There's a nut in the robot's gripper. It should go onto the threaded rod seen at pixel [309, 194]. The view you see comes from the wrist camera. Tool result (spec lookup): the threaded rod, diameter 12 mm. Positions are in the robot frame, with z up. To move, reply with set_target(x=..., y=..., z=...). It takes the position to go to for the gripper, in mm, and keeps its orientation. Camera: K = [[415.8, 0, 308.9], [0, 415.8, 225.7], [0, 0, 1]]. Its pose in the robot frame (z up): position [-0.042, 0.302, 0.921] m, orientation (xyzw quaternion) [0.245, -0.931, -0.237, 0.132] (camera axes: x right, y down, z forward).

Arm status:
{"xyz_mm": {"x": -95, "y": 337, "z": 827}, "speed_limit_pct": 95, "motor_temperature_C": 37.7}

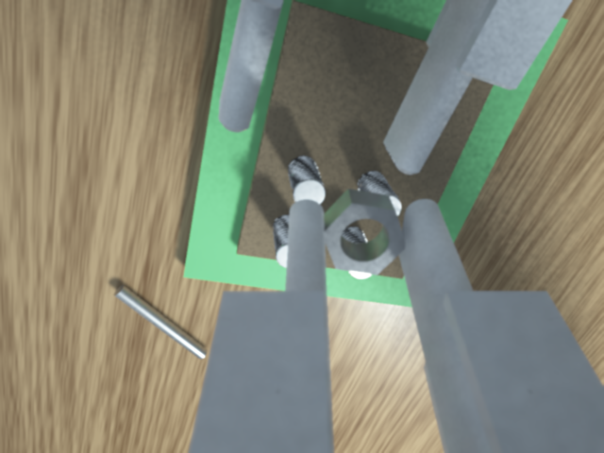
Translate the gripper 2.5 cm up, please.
set_target(x=-95, y=337, z=852)
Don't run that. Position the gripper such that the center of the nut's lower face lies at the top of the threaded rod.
set_target(x=-91, y=349, z=791)
